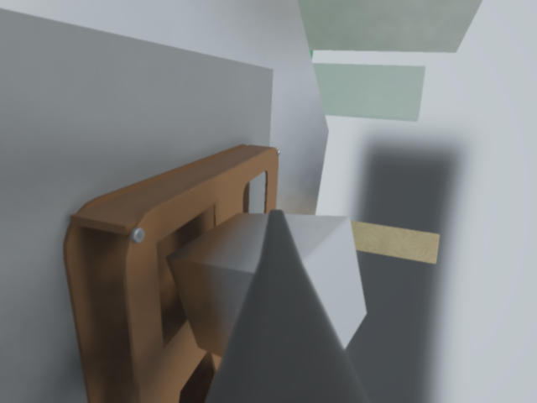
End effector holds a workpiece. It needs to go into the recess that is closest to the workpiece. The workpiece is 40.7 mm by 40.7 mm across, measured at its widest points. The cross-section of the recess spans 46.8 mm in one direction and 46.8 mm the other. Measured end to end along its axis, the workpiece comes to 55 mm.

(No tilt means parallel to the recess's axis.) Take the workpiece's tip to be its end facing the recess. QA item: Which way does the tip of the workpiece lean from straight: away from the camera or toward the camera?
The tip leans 24° away from the camera.
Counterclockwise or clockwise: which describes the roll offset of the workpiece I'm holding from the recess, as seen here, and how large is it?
Counterclockwise, 6°.
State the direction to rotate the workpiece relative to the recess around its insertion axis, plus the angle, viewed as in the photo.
clockwise, 6°
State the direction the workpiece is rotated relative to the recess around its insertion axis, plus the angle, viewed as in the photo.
counterclockwise, 6°
